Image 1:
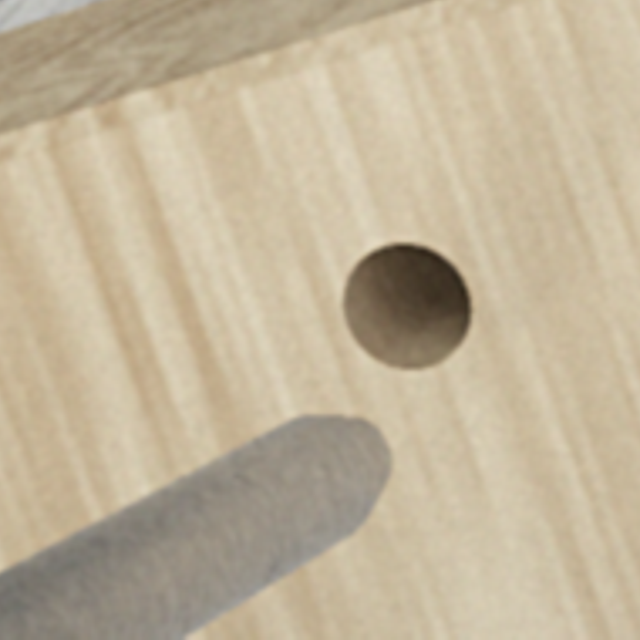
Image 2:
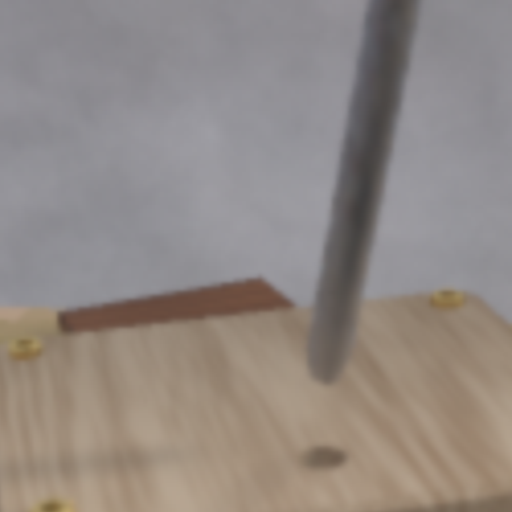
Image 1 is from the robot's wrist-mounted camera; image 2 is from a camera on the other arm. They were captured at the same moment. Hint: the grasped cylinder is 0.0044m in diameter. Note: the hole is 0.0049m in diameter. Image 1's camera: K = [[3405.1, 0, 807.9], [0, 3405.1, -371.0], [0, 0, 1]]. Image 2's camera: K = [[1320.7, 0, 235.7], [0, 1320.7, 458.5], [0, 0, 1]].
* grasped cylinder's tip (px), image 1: (352, 459)
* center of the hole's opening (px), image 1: (407, 306)
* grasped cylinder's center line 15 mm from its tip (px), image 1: (137, 581)
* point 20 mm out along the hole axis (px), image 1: (248, 524)
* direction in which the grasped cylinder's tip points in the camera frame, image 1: [0.31, -0.02, 0.95]
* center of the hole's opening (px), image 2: (322, 458)
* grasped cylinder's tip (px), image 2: (324, 375)
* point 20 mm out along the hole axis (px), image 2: (319, 263)
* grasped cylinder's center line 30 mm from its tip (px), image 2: (380, 75)
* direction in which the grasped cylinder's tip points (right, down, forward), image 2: [-0.12, 0.81, 0.57]
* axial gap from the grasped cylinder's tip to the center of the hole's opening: 8 mm
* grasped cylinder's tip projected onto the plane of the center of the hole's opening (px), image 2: (325, 445)
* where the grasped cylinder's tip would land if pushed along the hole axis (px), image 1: (406, 381)

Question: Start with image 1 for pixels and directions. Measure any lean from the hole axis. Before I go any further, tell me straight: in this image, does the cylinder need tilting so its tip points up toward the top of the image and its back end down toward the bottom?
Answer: Yes

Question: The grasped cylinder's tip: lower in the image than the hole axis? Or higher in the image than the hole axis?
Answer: lower

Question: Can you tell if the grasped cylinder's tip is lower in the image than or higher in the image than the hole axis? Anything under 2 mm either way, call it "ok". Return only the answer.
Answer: lower

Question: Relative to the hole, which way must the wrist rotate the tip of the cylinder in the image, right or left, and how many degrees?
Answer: Left, 11 degrees

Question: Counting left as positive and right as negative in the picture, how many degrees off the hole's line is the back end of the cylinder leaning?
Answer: 11°

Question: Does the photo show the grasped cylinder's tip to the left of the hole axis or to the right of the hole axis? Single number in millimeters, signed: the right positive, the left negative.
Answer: 0
